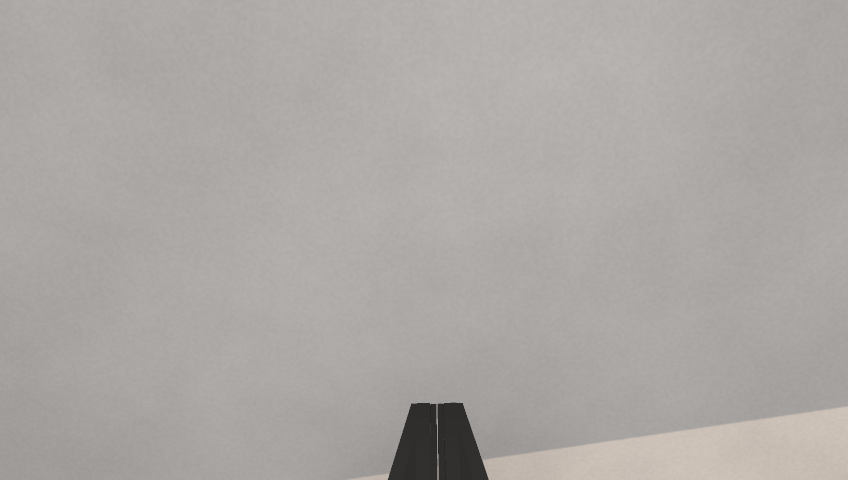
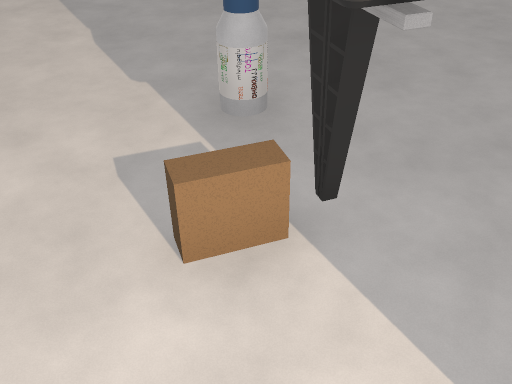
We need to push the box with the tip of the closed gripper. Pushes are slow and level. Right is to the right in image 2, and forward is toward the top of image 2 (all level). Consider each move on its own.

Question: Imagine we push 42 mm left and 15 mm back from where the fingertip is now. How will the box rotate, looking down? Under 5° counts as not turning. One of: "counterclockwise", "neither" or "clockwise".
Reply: neither

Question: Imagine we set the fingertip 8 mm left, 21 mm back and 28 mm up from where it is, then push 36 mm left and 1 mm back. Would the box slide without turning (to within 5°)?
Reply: Yes.
